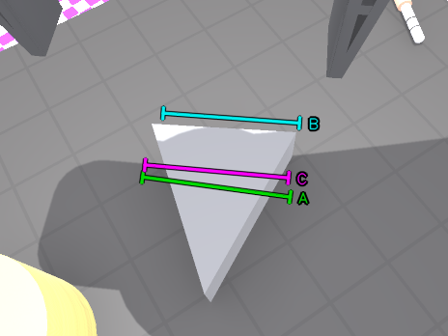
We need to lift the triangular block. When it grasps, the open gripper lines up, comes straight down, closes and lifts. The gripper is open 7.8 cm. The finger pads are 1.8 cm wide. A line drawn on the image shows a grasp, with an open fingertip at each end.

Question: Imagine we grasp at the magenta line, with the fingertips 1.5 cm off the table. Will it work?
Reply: Yes.
